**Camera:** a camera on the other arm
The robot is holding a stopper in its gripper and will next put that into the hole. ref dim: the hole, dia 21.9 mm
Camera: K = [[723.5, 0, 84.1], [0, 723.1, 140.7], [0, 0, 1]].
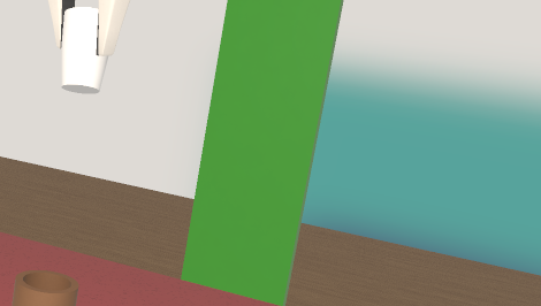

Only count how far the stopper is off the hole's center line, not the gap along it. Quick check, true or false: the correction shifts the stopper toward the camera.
True

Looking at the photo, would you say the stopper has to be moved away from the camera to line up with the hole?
No

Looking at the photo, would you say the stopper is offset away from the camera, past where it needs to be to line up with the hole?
Yes

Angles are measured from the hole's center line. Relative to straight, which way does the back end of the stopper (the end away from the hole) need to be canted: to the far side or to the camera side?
Camera side

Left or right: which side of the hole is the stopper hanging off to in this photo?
right

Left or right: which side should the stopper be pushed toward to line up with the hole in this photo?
left
